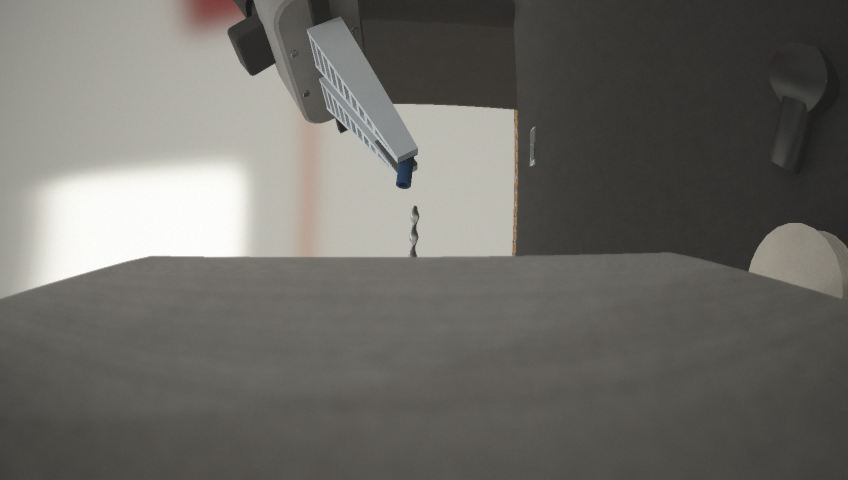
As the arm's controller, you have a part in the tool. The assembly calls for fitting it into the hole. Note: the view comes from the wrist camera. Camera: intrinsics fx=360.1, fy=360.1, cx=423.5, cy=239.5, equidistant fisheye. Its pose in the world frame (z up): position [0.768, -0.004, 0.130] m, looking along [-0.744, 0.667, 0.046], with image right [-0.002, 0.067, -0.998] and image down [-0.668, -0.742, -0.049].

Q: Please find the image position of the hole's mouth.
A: (403, 185)
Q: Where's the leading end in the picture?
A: (415, 207)
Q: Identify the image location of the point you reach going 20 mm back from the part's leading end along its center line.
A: (413, 250)
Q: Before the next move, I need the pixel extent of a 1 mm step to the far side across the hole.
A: 1.1
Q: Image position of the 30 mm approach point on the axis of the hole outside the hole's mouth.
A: (396, 243)
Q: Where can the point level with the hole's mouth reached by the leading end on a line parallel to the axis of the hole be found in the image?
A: (418, 177)
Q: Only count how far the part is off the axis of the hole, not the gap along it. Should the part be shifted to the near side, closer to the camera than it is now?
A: No
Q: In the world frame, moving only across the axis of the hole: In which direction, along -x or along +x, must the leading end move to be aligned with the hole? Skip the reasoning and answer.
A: -x
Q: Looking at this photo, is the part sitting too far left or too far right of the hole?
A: It's sitting too far right.
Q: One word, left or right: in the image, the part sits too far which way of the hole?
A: right
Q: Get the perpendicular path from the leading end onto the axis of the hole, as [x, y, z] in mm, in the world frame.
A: [-6.9, 2.4, 7.3]
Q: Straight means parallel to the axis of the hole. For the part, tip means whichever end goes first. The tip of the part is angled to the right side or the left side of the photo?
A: It is angled to the left side.
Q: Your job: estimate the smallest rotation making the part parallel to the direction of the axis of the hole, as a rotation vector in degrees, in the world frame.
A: [-2, 1, 0]
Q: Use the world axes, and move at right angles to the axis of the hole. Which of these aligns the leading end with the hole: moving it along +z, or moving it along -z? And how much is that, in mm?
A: +z, 7.3 mm
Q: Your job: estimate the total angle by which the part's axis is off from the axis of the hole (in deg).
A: 2.2 deg
